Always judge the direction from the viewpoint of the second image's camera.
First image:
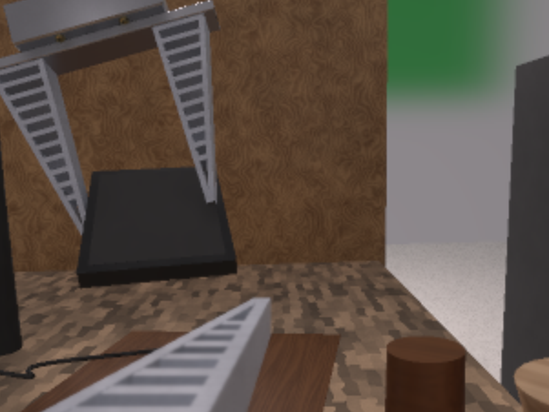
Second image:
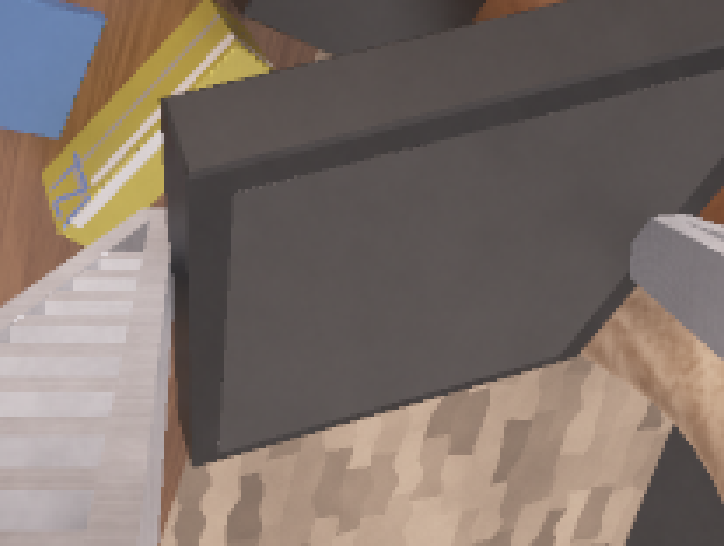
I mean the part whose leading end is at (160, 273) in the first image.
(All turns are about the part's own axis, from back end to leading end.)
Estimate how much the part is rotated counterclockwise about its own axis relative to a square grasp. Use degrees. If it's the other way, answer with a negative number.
16
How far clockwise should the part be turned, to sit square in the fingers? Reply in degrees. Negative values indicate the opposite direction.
16
